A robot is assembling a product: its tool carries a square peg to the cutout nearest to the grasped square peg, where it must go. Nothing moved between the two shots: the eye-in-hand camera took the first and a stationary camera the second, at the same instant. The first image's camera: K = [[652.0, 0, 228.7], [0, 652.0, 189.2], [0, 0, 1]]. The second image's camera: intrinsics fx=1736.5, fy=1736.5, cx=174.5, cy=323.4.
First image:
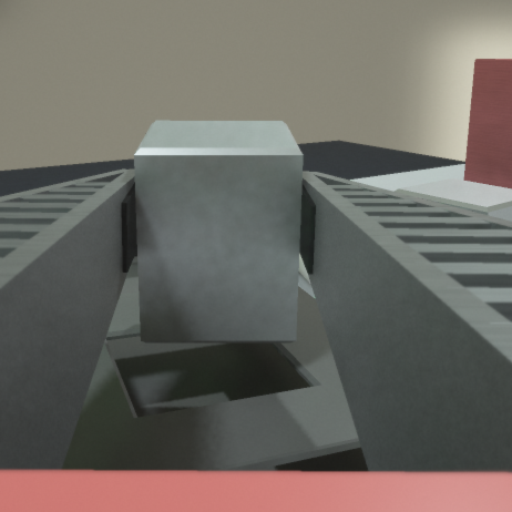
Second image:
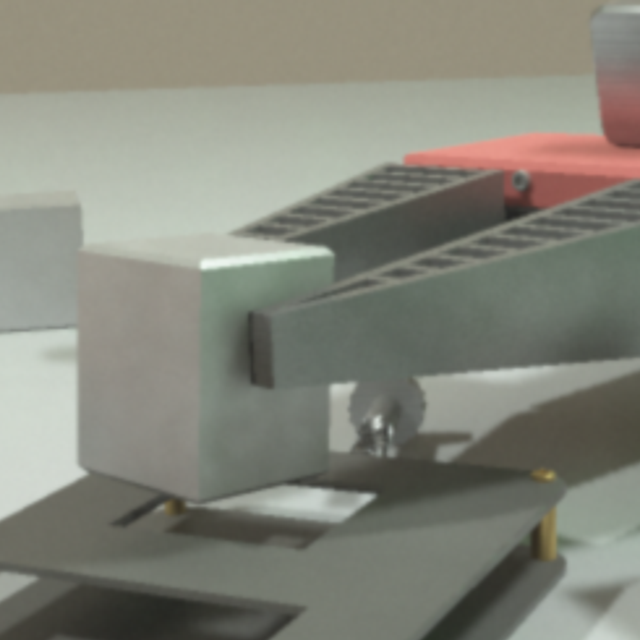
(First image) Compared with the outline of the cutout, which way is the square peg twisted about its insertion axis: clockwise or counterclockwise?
It's twisted clockwise.

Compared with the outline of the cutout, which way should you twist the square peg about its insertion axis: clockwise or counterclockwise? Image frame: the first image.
Twist it counterclockwise.

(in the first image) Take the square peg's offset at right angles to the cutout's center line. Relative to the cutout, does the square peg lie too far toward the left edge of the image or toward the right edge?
It lies too far toward the right edge.

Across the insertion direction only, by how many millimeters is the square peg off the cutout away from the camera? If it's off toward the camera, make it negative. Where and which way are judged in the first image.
+9.0 mm

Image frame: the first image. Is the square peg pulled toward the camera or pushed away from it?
pushed

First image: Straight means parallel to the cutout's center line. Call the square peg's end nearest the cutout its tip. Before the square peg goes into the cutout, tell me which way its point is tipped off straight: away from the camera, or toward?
Away

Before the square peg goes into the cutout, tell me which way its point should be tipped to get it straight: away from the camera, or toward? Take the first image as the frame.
Toward

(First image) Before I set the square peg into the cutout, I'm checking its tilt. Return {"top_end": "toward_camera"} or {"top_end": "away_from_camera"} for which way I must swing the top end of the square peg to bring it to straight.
{"top_end": "away_from_camera"}
